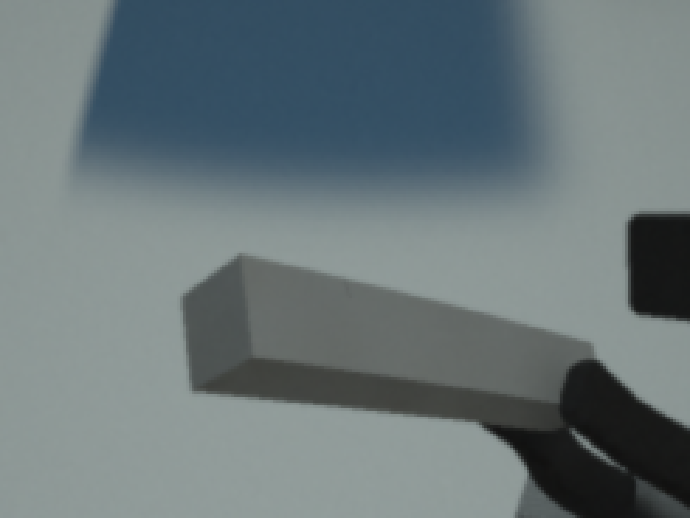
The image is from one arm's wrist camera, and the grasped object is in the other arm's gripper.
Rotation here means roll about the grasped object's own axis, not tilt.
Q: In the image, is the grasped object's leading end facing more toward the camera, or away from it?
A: toward
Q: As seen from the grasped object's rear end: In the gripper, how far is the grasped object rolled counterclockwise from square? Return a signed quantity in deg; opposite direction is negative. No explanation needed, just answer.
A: -19
